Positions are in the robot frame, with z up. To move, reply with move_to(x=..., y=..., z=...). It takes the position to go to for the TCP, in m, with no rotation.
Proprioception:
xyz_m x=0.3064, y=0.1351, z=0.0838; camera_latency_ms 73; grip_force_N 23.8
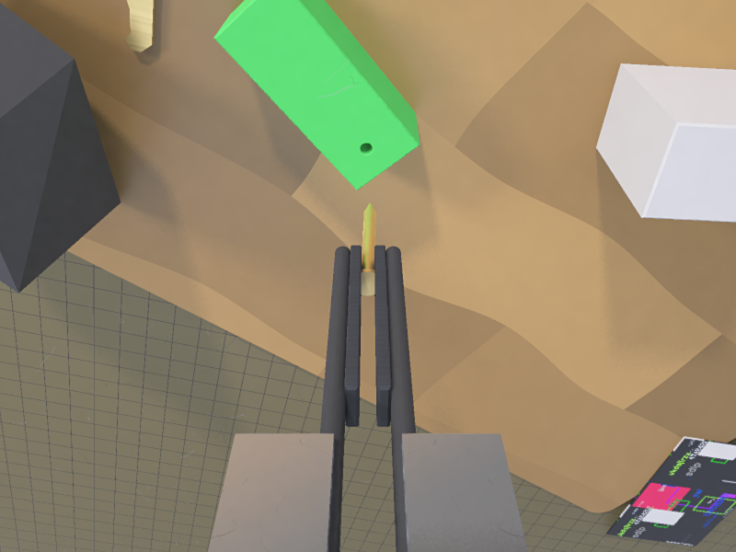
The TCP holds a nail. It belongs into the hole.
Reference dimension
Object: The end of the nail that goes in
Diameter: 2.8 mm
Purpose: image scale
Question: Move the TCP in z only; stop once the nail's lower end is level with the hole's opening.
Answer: move_to(x=0.3064, y=0.1351, z=0.0486)
